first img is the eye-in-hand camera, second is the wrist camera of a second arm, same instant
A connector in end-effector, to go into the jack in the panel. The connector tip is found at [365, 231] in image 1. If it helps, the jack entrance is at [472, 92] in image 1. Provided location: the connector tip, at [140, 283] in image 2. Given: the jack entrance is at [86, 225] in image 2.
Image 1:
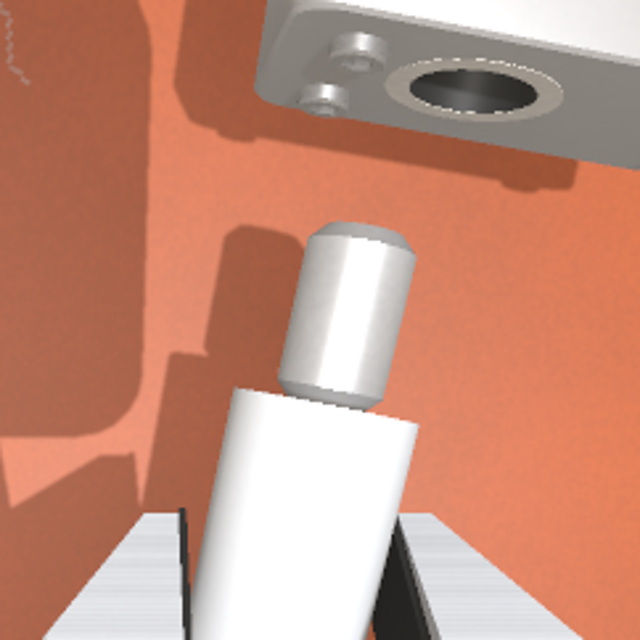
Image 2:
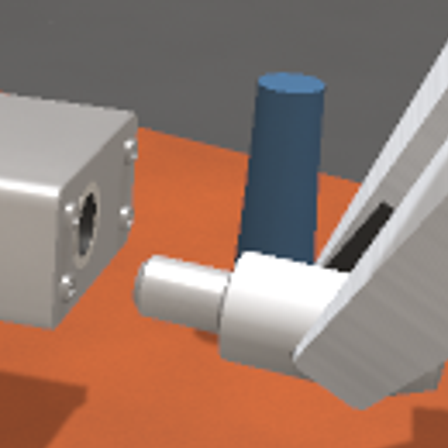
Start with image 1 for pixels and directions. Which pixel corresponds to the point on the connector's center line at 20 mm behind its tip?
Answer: [309, 477]
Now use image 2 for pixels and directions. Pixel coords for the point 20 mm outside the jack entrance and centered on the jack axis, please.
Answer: [222, 247]
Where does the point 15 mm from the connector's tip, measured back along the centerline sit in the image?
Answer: [242, 307]
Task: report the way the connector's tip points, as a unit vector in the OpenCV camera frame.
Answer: [-0.92, -0.21, 0.34]
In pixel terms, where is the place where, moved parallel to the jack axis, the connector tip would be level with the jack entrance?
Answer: [74, 272]
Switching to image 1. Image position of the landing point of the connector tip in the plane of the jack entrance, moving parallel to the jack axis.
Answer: [388, 102]
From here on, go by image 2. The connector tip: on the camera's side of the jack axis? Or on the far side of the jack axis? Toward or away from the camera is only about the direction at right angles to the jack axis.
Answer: camera's side
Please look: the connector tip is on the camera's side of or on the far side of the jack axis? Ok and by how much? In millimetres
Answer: 2.4 mm to the camera's side
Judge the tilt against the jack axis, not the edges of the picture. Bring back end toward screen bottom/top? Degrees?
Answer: Toward screen top, 3°
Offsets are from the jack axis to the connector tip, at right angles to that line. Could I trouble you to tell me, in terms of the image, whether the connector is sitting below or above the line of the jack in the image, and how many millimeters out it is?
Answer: Below, 6.9 mm
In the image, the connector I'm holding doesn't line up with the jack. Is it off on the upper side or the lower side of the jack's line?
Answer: lower
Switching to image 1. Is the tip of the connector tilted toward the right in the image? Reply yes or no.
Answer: yes
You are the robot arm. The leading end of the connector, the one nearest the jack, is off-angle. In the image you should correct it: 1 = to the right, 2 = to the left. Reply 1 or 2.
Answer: 2
